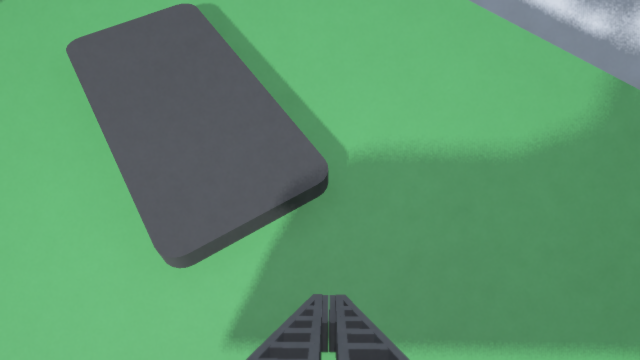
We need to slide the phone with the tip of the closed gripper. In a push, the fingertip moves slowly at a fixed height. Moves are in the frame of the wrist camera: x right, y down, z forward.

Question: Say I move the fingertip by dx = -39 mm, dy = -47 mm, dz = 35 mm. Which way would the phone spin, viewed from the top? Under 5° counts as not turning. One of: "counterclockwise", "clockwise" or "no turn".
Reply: no turn

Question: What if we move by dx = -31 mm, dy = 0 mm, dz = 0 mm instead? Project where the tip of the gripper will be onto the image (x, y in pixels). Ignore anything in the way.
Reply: [234, 308]

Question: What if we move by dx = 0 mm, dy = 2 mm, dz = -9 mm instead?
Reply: [329, 323]

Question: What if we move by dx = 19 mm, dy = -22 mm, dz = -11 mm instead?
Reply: [392, 247]

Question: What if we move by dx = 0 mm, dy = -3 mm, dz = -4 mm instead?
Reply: [329, 302]
